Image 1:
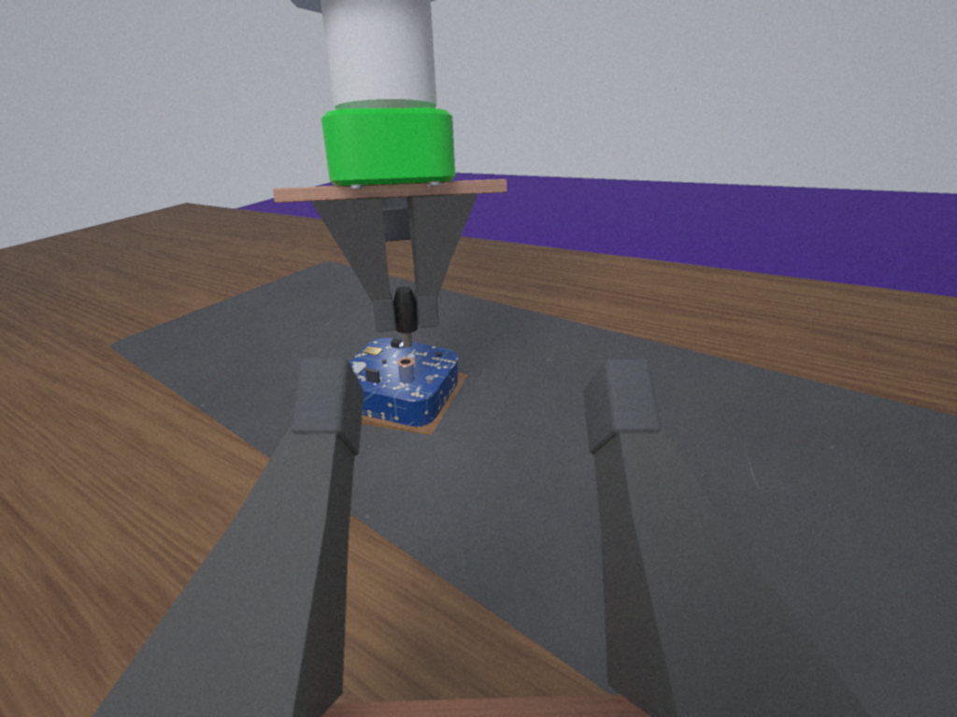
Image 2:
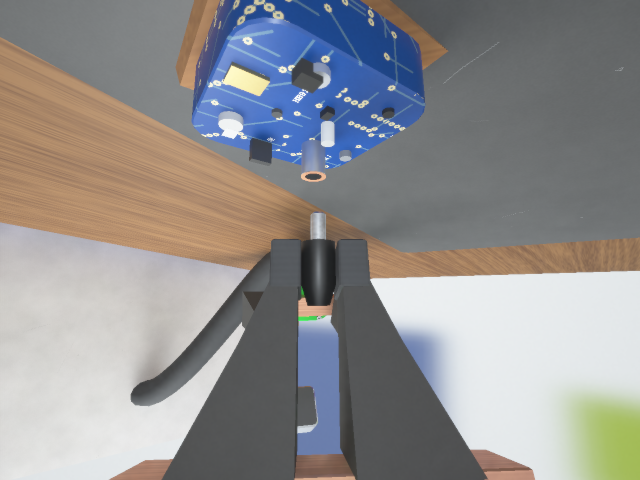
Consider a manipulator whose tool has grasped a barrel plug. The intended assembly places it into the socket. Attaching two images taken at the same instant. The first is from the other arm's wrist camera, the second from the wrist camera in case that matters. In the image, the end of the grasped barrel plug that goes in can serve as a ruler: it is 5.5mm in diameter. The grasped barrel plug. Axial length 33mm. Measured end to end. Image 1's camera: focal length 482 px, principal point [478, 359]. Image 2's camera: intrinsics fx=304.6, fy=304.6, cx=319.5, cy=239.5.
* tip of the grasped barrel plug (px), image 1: [408, 345]
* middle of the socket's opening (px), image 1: [405, 361]
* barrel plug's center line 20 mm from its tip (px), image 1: [405, 312]
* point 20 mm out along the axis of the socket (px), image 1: [403, 330]
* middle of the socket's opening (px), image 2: [313, 176]
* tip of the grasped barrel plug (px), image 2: [318, 212]
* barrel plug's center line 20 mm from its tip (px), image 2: [318, 267]
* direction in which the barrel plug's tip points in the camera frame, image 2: [-0.01, -0.98, 0.19]
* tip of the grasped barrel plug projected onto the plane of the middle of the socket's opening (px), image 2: [318, 180]
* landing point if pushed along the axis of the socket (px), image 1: [409, 365]
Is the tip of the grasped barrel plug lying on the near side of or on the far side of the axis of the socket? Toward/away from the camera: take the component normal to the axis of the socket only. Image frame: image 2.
far side
